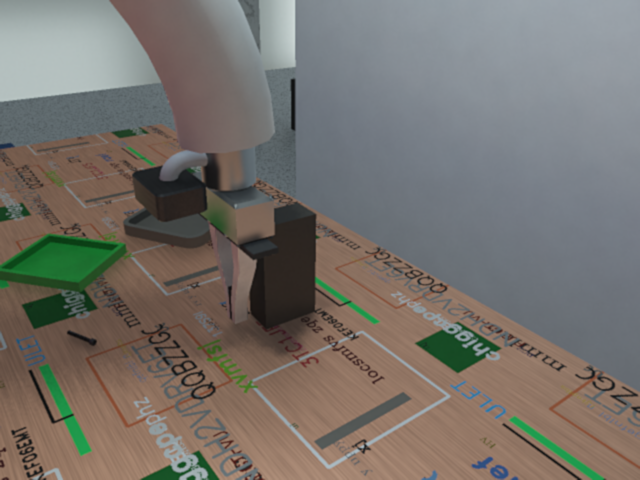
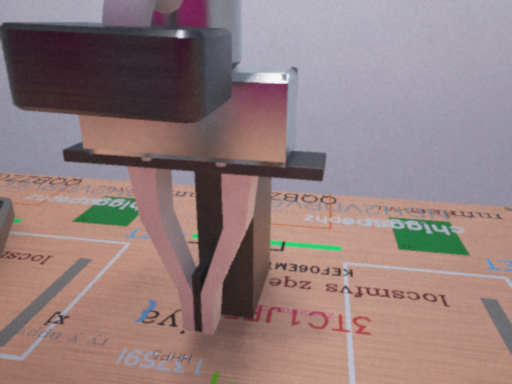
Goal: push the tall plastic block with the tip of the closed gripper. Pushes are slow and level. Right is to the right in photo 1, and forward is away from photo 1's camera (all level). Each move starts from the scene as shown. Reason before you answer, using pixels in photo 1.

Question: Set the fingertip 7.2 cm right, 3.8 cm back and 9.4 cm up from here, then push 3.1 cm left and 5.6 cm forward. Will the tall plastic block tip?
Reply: Center of mass: (282, 265)
Path: (314, 248) to (280, 219)
The push is 10.0 cm up, and the edge of the base is 1.6 cm past the center of mass.
Tipping takes table friction over about 0.2, and most tables have more.
Answer: Yes

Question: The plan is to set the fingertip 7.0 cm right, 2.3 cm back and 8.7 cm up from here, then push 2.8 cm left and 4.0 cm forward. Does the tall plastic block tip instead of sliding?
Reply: Center of mass: (282, 265)
Path: (311, 248) to (281, 227)
The push is 9.3 cm up, and the edge of the base is 1.6 cm past the center of mass.
Tipping takes table friction over about 0.2, and most tables have more.
Answer: Yes.
